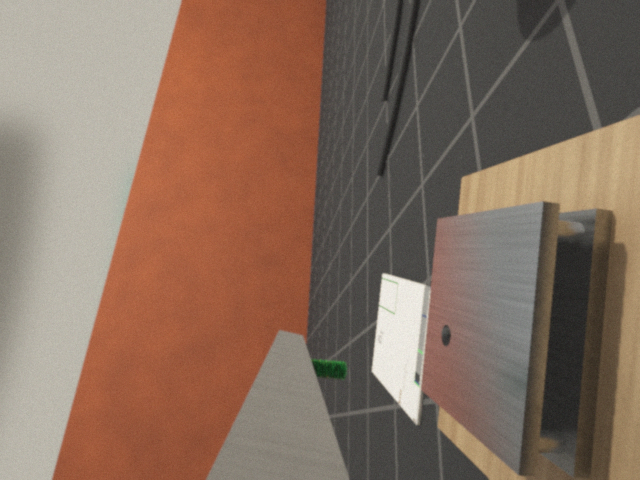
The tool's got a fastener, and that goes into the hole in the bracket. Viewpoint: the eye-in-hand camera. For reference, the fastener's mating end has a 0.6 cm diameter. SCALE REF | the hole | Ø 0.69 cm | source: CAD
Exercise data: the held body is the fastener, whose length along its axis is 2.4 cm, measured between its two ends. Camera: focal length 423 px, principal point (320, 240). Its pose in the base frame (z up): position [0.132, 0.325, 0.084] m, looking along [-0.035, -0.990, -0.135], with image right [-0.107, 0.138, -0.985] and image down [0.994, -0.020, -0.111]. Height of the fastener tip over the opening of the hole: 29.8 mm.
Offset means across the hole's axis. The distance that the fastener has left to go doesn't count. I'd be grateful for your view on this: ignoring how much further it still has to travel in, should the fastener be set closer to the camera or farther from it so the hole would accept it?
closer
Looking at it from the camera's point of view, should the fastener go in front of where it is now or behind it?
front
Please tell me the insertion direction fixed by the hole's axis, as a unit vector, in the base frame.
[0.00, 0.00, -1.00]
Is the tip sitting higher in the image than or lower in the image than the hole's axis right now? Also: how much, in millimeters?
lower, 13.6 mm
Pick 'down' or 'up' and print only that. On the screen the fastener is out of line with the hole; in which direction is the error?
down
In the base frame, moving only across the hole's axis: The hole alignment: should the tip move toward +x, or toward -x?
-x
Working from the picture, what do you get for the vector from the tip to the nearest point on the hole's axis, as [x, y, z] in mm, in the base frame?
[-15.9, 9.0, 0.0]
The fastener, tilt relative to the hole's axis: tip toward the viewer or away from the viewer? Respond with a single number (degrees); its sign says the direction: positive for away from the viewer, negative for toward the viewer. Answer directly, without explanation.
0.4
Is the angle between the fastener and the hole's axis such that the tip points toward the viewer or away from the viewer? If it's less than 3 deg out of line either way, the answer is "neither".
neither
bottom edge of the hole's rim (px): (445, 346)
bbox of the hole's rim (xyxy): [441, 324, 450, 346]
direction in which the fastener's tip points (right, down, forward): [0.98, 0.12, 0.14]
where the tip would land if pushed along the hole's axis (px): (430, 376)
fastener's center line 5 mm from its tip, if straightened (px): (330, 369)
